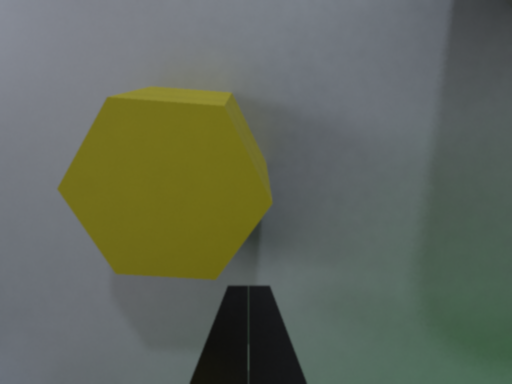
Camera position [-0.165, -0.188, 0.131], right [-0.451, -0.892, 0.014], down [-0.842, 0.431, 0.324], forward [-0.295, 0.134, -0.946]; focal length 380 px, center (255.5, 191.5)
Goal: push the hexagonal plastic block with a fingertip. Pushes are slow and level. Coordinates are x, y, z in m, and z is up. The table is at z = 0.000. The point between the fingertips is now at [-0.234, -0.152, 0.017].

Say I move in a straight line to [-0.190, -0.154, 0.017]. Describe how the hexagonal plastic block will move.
It slides along with almost no turn.

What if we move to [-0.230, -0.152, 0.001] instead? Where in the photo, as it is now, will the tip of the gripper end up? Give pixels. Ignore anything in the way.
[244, 265]
